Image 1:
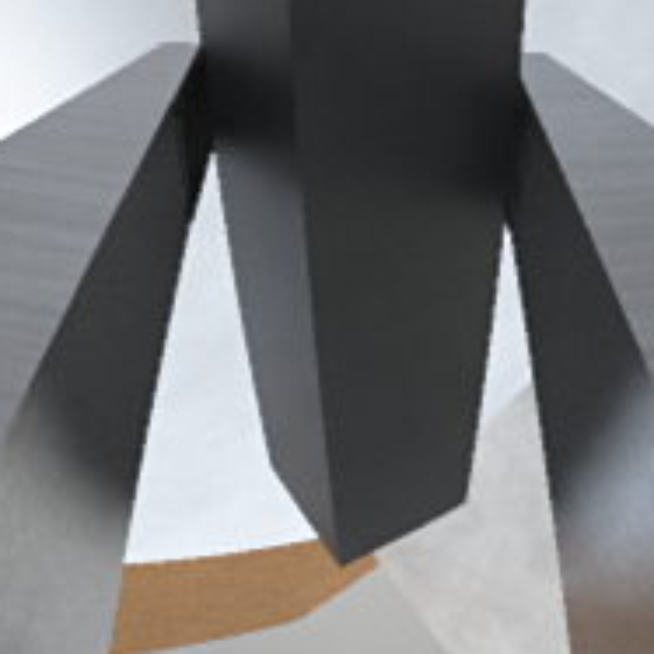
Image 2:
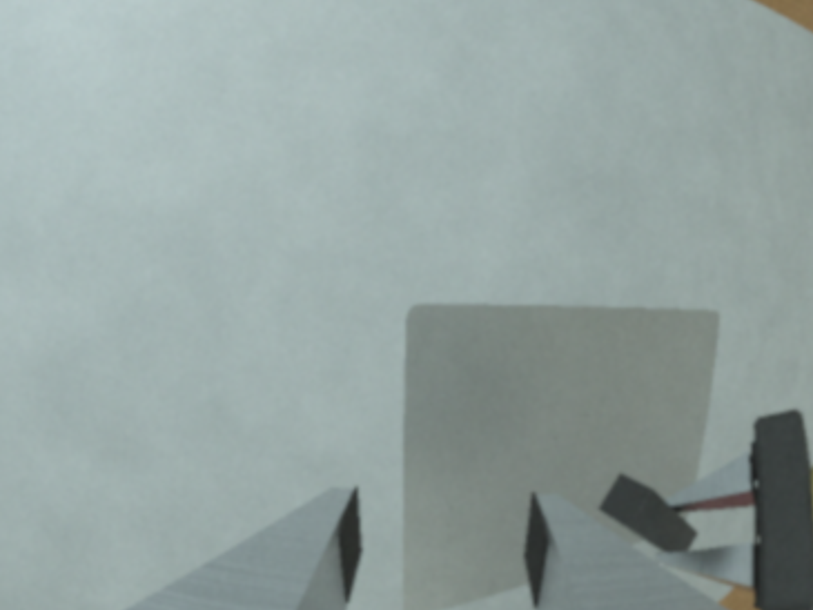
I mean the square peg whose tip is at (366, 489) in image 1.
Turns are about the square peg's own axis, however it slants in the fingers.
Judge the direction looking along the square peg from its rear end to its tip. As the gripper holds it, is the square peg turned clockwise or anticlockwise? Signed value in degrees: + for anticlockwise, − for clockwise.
31
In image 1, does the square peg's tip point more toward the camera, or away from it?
away
